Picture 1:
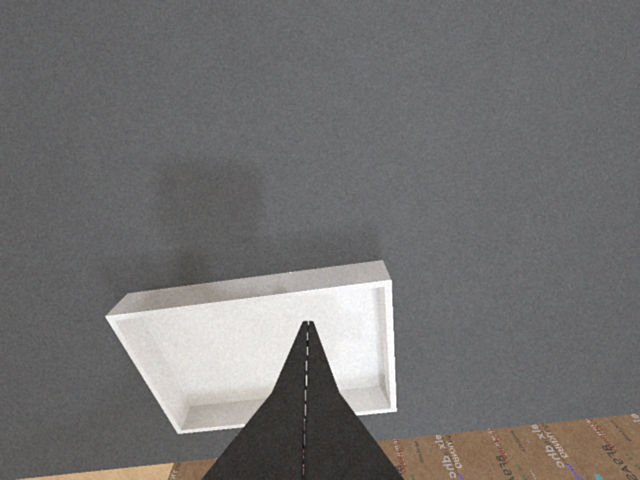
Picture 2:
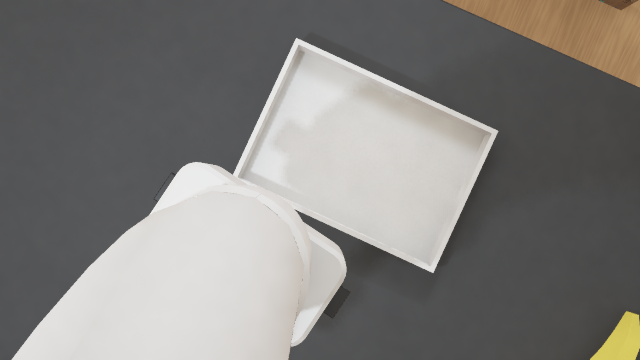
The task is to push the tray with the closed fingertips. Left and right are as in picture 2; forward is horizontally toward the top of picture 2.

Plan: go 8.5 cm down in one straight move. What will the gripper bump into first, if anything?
The table
